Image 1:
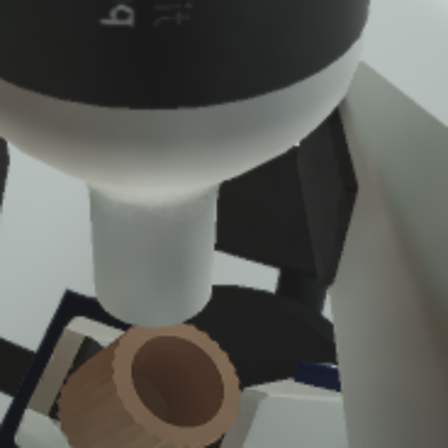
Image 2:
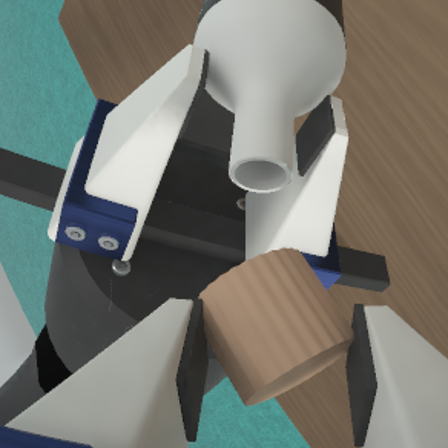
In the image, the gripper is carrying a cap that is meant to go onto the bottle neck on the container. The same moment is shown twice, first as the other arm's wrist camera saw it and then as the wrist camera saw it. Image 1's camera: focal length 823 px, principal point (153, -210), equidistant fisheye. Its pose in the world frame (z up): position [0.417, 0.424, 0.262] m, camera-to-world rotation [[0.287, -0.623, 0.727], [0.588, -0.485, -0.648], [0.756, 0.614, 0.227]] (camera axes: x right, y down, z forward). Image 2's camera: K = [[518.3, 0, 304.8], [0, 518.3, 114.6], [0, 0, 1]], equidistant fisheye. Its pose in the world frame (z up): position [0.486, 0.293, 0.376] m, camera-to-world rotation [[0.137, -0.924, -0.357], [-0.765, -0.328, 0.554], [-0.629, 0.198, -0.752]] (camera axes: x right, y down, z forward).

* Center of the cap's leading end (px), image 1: (178, 380)
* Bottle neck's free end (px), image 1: (153, 286)
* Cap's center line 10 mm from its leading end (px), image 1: (140, 404)
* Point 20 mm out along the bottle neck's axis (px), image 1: (153, 392)
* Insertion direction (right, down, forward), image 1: [0.00, -0.98, -0.21]
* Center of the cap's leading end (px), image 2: (248, 285)
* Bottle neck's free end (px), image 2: (260, 175)
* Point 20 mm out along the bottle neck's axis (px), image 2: (254, 272)
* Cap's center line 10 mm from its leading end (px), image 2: (281, 339)
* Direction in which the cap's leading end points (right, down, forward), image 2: [-0.52, -0.68, 0.51]
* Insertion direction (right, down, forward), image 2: [0.00, -0.75, 0.66]
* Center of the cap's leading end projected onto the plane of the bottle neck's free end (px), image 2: (256, 154)
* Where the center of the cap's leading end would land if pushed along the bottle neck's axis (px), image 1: (182, 250)
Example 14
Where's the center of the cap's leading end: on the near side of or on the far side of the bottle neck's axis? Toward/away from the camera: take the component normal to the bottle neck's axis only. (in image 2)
Near side
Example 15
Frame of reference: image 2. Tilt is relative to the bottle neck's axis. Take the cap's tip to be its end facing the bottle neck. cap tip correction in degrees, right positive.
32
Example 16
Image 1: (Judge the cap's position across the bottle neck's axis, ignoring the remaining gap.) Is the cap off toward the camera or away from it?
away
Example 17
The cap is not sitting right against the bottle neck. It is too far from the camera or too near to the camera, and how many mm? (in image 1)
Too far from the camera, by 6 mm.
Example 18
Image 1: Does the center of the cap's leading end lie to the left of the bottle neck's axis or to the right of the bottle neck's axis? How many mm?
Right, 3 mm
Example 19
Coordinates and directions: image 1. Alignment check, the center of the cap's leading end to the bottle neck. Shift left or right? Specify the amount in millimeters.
Left, 3 mm
